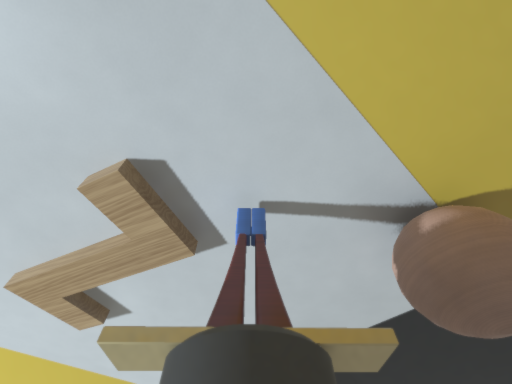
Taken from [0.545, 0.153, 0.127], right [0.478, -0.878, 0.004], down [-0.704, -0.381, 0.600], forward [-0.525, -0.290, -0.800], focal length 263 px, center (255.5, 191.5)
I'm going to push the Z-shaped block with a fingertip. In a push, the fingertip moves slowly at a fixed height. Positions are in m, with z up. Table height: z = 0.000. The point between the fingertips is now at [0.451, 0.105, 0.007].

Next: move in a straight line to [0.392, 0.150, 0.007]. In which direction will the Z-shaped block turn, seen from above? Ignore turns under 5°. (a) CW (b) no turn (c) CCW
b

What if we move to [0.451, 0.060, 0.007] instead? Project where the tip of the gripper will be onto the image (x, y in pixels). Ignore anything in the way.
[311, 238]

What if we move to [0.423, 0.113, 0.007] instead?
[219, 237]
